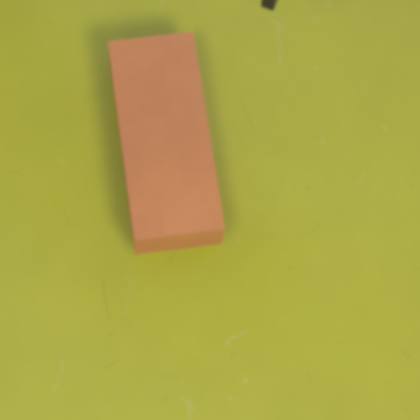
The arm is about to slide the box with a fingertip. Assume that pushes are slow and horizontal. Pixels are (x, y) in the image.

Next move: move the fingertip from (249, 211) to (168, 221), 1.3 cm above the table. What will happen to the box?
It slides, and turns clockwise by about 20° (seen from above).
